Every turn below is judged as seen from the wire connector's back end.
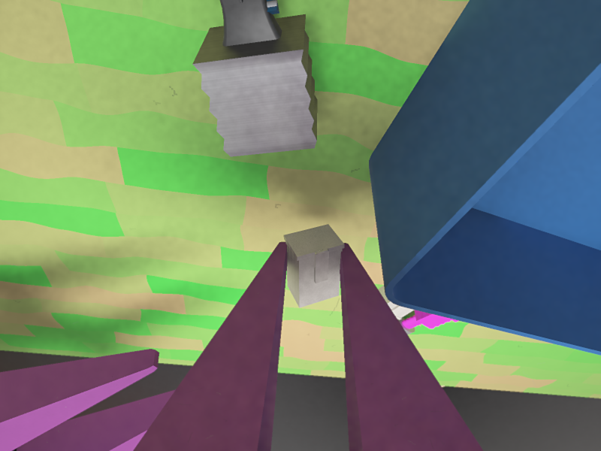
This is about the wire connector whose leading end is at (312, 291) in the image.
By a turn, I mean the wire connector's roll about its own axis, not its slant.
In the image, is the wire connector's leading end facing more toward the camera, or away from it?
away
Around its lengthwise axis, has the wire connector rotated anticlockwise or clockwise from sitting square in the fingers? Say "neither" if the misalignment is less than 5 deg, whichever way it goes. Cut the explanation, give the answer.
anticlockwise
